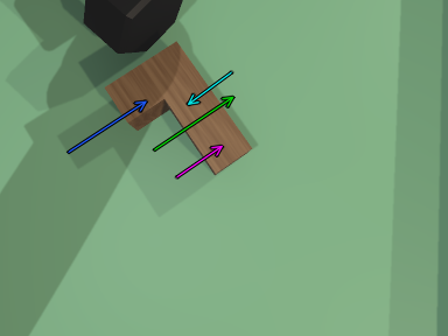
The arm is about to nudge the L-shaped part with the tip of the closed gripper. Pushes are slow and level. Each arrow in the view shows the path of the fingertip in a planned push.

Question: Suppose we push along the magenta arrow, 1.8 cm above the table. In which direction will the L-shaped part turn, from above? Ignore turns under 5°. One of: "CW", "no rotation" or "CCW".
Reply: CCW
